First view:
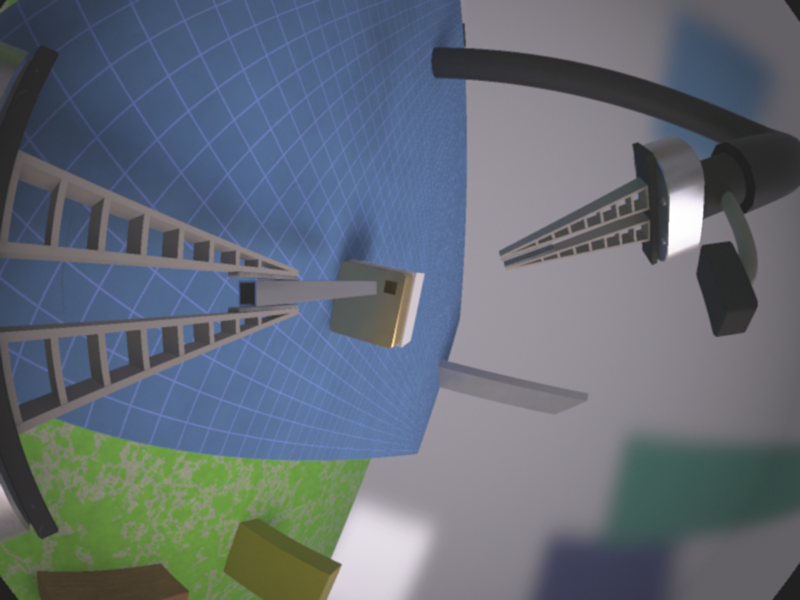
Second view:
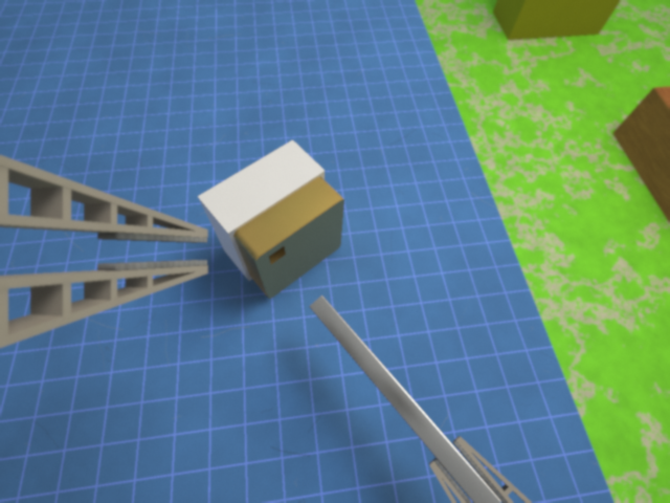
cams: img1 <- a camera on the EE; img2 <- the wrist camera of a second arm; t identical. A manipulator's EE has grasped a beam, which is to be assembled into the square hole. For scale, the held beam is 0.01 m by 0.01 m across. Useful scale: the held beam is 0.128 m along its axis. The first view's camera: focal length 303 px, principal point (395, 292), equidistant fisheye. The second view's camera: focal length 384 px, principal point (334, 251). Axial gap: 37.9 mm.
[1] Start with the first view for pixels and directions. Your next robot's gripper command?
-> Twist the beam 12.4° clockwise, as seen from its rear end. Move the beam 0.9 mm down in the image and 2.8 mm towards the camera. Then guide it straight in.
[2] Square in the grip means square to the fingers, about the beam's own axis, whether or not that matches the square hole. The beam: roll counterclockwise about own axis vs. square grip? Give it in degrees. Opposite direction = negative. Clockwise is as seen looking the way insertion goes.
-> 0.0
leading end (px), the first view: (370, 287)
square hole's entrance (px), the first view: (390, 287)
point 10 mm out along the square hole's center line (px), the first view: (386, 287)
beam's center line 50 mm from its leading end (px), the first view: (339, 289)
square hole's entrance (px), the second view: (277, 255)
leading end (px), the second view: (317, 302)
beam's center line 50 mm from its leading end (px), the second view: (376, 371)
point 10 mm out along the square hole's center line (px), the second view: (287, 266)
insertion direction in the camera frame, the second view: [-0.65, -0.68, 0.34]
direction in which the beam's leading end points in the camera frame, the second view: [-0.64, -0.68, 0.36]
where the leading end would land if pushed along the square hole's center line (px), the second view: (277, 257)
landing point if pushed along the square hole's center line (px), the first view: (387, 286)
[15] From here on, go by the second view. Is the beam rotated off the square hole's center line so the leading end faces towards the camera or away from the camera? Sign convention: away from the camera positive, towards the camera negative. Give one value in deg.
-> 1.1
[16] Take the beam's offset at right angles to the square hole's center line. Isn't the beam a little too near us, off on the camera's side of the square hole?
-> No
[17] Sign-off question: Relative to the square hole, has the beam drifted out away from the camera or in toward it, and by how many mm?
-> Out away from the camera, 2.9 mm
